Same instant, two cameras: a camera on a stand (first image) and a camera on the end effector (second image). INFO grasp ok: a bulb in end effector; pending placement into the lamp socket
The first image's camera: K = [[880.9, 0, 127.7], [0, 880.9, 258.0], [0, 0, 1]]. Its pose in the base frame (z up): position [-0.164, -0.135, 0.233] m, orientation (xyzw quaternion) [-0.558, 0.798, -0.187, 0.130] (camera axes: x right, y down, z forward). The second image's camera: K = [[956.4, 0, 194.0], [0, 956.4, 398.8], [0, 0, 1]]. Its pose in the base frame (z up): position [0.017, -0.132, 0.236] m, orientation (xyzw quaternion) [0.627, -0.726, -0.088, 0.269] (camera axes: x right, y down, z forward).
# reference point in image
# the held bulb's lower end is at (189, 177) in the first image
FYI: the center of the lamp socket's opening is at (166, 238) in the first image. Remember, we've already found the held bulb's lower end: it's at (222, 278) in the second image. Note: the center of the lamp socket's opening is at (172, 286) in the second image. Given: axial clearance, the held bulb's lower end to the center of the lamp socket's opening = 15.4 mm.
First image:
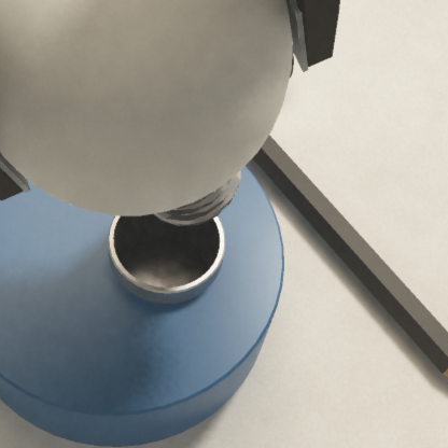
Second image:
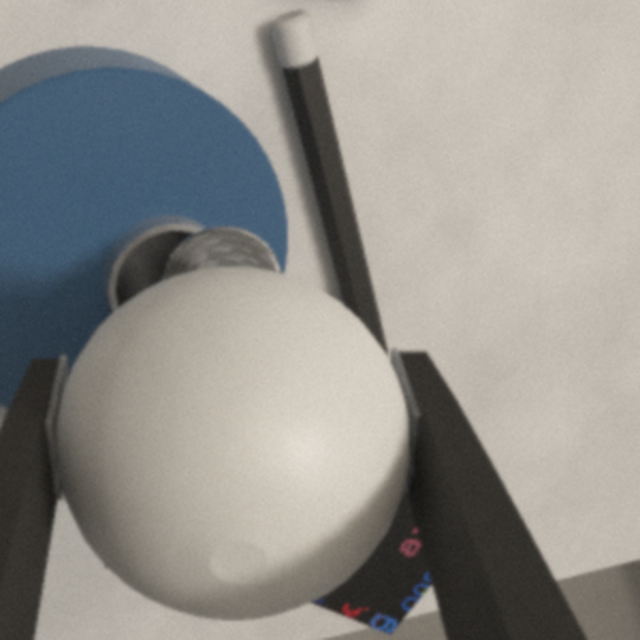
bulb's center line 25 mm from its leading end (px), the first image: (168, 134)
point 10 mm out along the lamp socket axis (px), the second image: (184, 302)
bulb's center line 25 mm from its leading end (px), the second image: (225, 336)
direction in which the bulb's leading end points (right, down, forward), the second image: [0.00, -0.56, 0.83]
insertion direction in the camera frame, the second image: [-0.28, -0.46, 0.84]
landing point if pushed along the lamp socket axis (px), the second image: (202, 254)
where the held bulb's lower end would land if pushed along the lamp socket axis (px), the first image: (185, 208)
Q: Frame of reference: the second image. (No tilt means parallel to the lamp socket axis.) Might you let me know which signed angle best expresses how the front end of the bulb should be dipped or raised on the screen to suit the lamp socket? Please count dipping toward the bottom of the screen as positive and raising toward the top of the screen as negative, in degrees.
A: +4.9°
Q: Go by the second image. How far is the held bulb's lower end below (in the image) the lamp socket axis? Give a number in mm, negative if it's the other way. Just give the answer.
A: -7
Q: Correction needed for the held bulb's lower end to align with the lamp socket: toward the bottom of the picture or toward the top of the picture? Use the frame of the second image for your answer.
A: down
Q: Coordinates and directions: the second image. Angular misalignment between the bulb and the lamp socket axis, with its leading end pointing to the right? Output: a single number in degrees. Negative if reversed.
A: 16.2
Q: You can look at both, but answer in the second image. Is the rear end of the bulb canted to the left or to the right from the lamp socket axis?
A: left
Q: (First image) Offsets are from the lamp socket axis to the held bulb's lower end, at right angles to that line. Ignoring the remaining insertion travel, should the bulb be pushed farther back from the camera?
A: No.
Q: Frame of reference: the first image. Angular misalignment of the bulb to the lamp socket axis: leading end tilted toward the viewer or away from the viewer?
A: away
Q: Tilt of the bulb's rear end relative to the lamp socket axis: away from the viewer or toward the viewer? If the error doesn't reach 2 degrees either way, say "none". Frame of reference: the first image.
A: toward
